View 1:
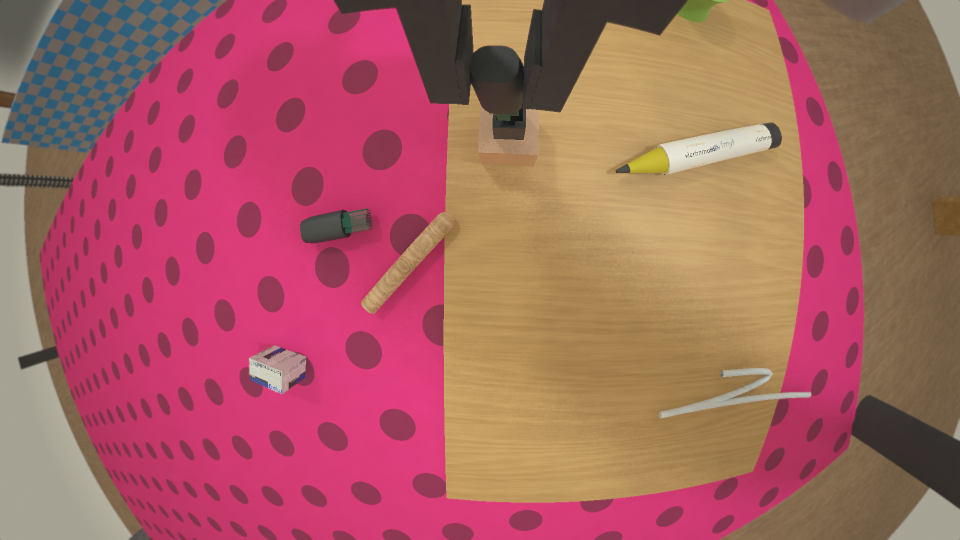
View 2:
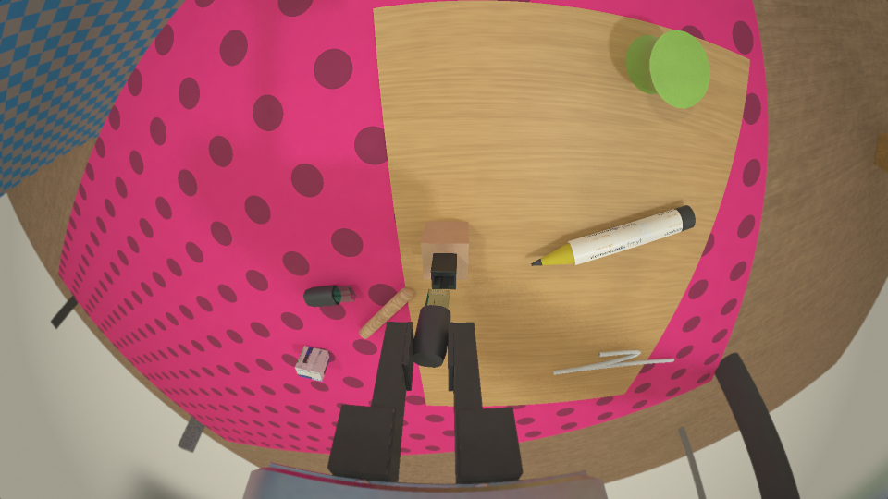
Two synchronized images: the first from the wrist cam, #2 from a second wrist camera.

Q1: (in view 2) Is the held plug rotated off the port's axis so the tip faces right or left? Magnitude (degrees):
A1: 3° right
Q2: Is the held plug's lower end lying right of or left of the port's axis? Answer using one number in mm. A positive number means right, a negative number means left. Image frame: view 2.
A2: -2
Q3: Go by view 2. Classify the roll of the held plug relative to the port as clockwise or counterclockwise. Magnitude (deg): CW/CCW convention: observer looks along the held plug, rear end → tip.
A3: 1° clockwise
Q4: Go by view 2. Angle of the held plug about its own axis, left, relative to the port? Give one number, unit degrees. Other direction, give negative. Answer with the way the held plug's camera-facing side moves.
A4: -1
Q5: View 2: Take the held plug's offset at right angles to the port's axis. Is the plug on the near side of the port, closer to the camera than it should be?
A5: No
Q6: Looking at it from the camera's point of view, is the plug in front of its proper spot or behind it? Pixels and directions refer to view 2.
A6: behind
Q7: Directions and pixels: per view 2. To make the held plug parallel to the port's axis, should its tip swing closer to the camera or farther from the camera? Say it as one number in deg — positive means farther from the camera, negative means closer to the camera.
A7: 4
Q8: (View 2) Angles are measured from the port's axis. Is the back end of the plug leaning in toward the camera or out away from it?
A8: away
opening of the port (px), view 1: [509, 113]
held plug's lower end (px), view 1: [504, 108]
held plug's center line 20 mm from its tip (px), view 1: [500, 91]
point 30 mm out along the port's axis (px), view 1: [510, 84]
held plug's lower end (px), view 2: [439, 293]
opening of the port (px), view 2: [443, 280]
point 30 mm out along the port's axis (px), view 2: [440, 318]
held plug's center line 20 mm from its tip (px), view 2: [434, 321]
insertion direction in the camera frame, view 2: [0.05, -0.56, 0.83]
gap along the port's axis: 9 mm
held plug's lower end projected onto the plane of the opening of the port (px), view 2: [440, 282]
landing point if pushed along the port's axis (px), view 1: [504, 116]
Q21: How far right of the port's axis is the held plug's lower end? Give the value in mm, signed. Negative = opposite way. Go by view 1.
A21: -2
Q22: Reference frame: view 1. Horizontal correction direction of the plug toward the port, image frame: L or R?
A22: R
